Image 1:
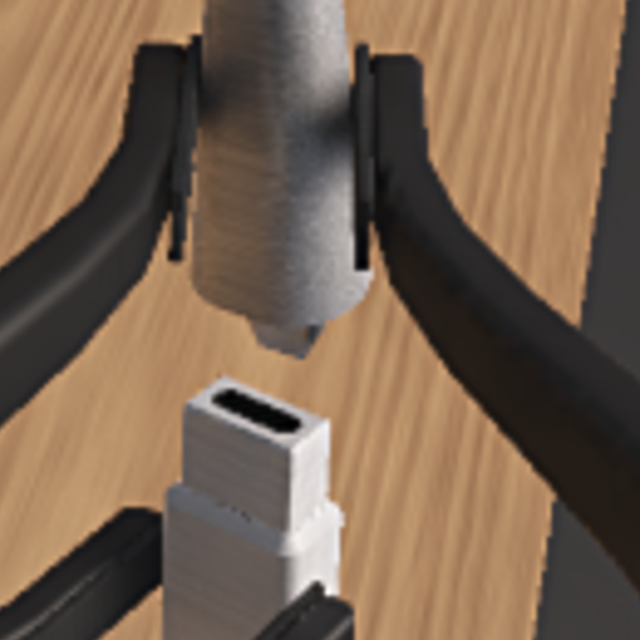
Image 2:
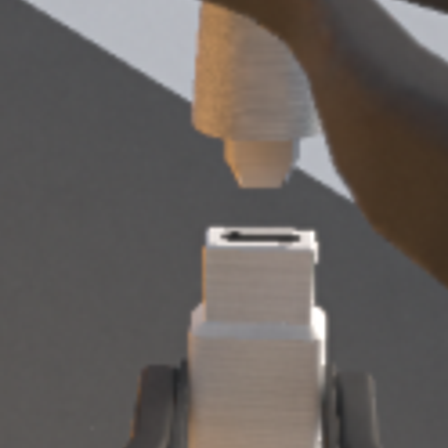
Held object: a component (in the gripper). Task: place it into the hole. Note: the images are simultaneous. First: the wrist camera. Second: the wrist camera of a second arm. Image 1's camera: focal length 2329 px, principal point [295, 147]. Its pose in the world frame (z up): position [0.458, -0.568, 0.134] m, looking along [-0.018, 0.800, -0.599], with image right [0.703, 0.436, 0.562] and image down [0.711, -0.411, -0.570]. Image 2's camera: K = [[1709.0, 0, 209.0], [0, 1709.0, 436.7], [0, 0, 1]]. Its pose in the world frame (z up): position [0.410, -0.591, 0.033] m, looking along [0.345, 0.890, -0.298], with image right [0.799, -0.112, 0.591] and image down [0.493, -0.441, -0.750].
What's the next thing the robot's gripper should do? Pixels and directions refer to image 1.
Swing the component's tail end 4° right and 4° away from the camera, pivoting on its tip. Roll it 4° clockwise, as seen from its tail end. Move the component 2 mm left and 3 mm toward the camera. Then push it straight in.

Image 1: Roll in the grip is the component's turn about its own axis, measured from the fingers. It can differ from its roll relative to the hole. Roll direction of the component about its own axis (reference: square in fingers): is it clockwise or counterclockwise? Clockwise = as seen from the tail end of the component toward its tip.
Clockwise

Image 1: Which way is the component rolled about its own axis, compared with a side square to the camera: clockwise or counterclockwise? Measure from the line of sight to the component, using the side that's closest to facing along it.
Clockwise

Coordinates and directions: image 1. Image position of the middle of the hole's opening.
[256, 411]

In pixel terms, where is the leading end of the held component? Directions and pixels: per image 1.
[282, 348]

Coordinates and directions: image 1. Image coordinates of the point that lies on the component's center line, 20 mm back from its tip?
[277, 155]

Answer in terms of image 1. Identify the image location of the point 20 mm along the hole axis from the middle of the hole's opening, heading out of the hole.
[266, 213]

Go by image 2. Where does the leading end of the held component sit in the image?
[262, 185]

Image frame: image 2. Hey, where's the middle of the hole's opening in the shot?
[260, 237]

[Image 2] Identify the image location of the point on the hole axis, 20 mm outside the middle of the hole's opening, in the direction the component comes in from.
[265, 54]

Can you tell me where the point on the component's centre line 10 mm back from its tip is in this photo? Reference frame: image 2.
[263, 97]

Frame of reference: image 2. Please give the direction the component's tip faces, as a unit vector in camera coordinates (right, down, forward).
[0.01, 0.85, 0.52]

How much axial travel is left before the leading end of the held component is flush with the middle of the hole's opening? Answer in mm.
5 mm

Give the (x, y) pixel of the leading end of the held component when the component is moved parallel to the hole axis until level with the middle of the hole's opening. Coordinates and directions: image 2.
[261, 226]

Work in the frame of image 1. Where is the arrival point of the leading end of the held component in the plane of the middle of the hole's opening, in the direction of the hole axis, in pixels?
[280, 393]

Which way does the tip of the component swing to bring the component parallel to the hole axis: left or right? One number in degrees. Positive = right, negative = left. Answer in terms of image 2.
-1

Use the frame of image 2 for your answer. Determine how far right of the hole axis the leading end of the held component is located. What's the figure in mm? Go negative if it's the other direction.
0
